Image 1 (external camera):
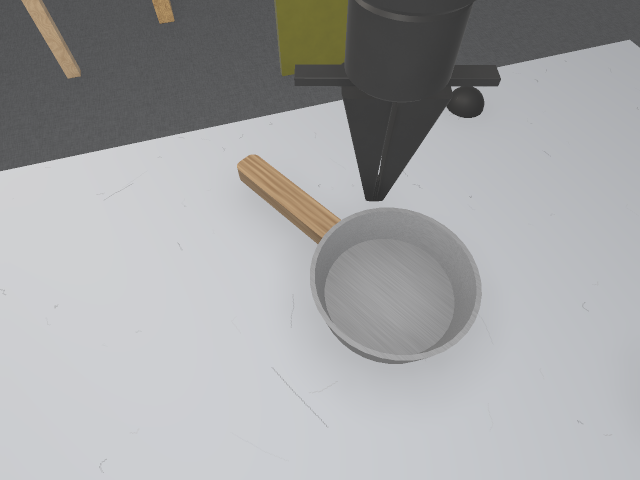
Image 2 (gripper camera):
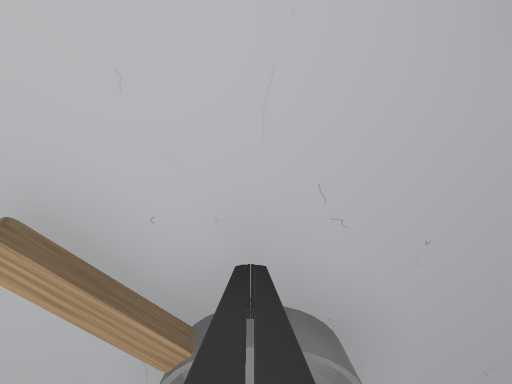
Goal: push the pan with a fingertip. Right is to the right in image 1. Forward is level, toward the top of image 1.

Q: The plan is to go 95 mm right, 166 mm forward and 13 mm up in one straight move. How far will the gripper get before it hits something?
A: All the way
